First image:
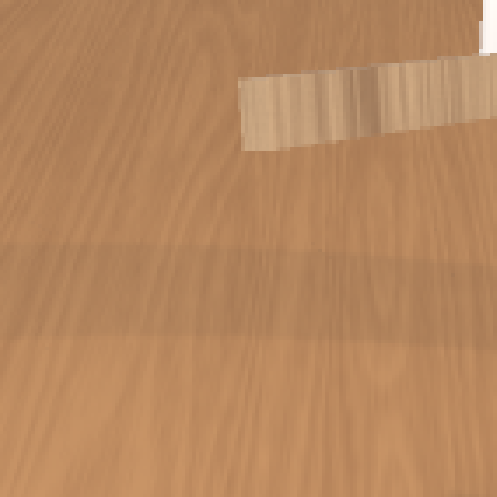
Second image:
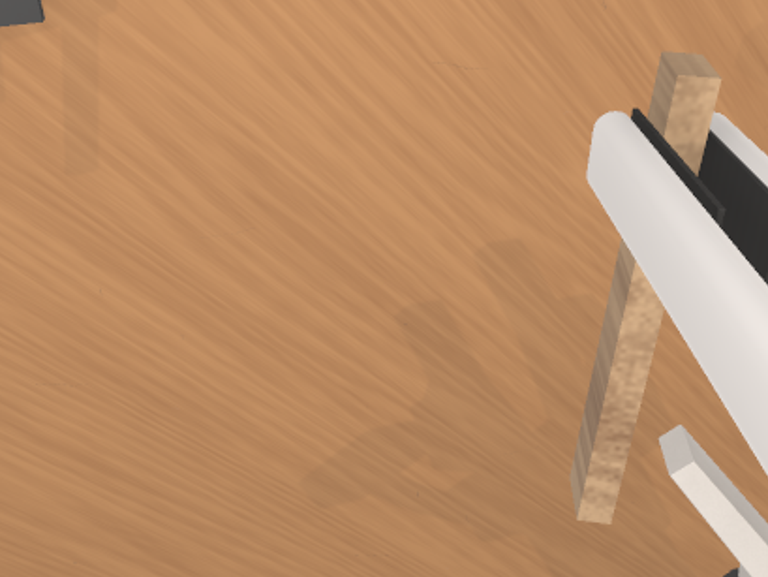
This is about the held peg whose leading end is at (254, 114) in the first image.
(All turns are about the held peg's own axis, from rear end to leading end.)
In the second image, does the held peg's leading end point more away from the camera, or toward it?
Away
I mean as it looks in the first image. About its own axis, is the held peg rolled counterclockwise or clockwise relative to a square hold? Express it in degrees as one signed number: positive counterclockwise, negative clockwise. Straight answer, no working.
7
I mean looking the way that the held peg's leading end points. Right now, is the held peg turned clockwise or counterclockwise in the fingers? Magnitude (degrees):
Clockwise, 7 degrees
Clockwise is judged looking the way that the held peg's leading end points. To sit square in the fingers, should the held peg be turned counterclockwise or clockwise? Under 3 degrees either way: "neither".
Counterclockwise
